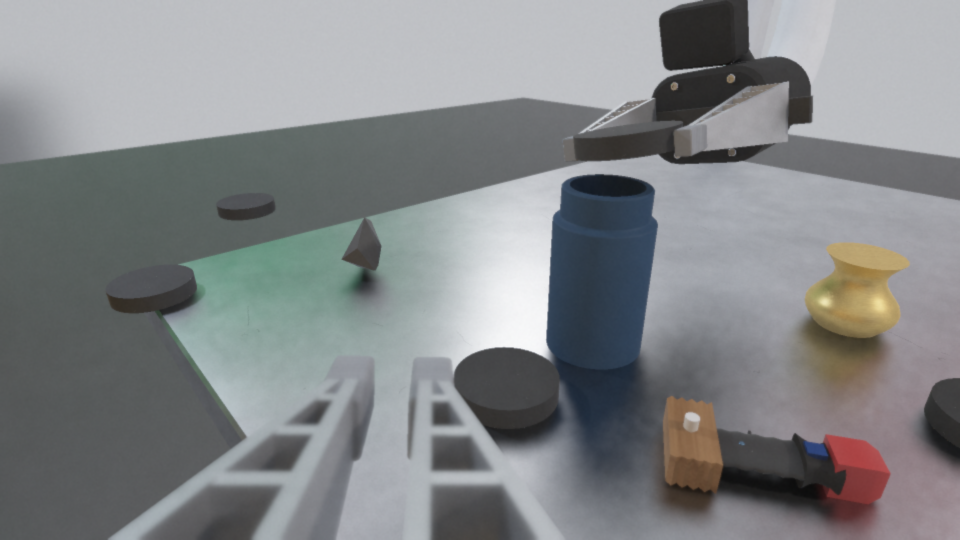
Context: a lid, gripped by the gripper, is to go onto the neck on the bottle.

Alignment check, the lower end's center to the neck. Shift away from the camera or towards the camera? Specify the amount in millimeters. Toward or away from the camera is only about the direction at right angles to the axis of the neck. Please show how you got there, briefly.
Lower end at [628, 151], neck at [607, 185]
Gap along the axis ≈ 16.8 mm
Pushed straight on, it lands at [624, 184]
Its miss has a component of 2.4 px away from the camera
Scale that way ≈ 0.53 px/mm
Offset = 2.4 / 0.53 = 4.5 mm
Final answer: 4.5 mm towards

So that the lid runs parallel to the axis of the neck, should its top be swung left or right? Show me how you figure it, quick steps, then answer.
Lower end at [628, 151]
10 mm back along its center line: [626, 131]
If it were straight, that would be at [630, 131]
The difference has a component of 3.6 px left
At about 2.09 px/mm, that's 3.6 / 2.09 = 1.7 mm
Its top leans asin(1.7 / 10) = 10° that way, so its lower end points right
Final answer: right

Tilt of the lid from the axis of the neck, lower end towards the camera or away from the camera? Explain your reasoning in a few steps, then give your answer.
If it were straight, the lid would be seen about 78° from end-on
It's seen about 83° from end-on
Its top leans 83 - 78 = 5° away from the camera, so its lower end points towards the camera
Final answer: towards

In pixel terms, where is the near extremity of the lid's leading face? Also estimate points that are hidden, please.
[627, 159]

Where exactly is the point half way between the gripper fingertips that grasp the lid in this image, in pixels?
[621, 146]

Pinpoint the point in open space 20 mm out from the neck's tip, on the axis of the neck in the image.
[611, 146]

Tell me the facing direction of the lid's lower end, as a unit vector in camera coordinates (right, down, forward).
[0.15, 0.94, 0.30]

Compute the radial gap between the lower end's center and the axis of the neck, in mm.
9.3
